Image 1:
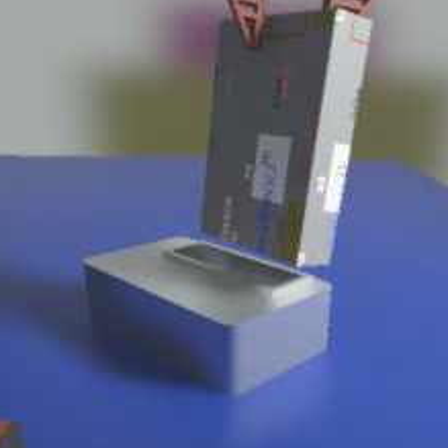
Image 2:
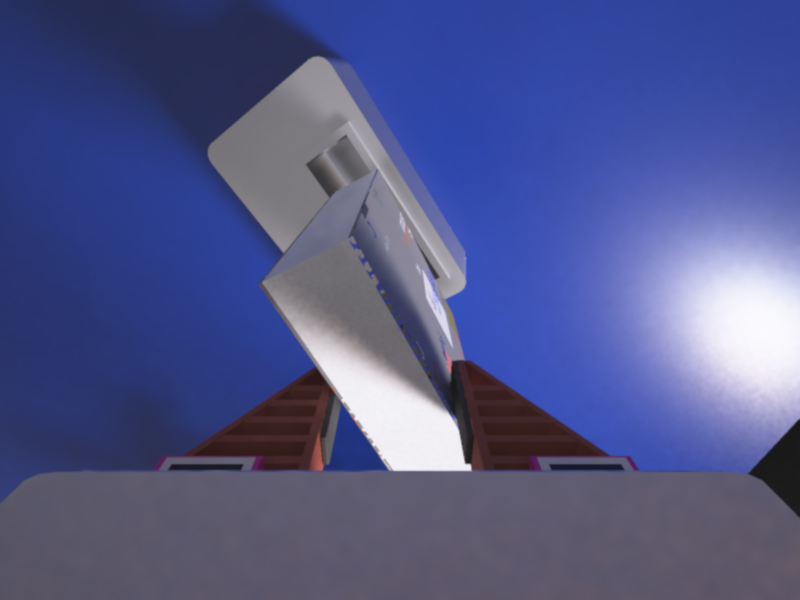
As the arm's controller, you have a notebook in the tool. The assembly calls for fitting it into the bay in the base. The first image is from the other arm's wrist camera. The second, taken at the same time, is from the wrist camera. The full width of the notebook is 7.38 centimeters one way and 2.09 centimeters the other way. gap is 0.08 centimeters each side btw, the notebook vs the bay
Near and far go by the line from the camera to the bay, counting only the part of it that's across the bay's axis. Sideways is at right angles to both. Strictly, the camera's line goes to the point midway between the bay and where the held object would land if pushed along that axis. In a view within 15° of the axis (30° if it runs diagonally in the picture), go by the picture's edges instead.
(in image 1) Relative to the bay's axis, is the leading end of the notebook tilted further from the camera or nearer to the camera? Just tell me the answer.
nearer

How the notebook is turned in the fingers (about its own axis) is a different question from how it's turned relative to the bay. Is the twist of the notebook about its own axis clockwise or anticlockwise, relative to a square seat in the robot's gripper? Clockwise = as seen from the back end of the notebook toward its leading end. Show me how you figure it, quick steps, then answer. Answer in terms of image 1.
Across its leading end, its midline runs from [243, 247] to [275, 247]
Square in the fingers, that would run from [239, 245] to [280, 249]
So it's rolled about 27° anticlockwise
So: anticlockwise

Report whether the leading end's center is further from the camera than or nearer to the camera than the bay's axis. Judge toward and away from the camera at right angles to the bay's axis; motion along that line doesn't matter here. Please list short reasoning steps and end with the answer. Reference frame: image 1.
Image 1: leading end at [260, 247], bay at [233, 262]
Image 2: leading end at [397, 257], bay at [375, 223]
Let g be the gap along the axis, d the offset away from image 1's camera, and s the offset to the right in image 1
s ≈ 13.3 mm
In image 1 it looks 7.5 mm out along the axis: 0.95 g + 0.32 d - 0.01 s = 7.5
In image 2 it looks 8.2 mm out along the axis: 0.37 g - 0.89 d - 0.28 s = 8.2
Solving: g = 11.0 mm, d = -8.8 mm
So: nearer

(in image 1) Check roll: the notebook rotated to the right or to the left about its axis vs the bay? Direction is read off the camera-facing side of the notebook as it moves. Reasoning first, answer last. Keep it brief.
Across its leading end, its midline runs from [243, 247] to [275, 247]
Matched to the bay, that would run from [245, 248] to [274, 246]
So it's rolled about 6° to the left
So: left

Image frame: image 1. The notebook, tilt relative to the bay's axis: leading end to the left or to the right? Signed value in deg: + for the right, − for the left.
-6

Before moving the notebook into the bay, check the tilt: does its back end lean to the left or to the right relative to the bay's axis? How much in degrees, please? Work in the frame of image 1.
right, 6°
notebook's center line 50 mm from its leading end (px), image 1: [274, 140]
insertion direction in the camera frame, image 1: [-0.02, 0.90, 0.44]
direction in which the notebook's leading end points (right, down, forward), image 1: [-0.13, 0.93, 0.34]
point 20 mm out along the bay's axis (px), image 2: [367, 239]
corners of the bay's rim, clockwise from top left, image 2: [305, 164], [346, 134], [439, 277], [400, 297]
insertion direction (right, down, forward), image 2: [0.13, -0.48, 0.86]
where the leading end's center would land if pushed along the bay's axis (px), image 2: [400, 248]
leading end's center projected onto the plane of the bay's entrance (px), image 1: [259, 268]
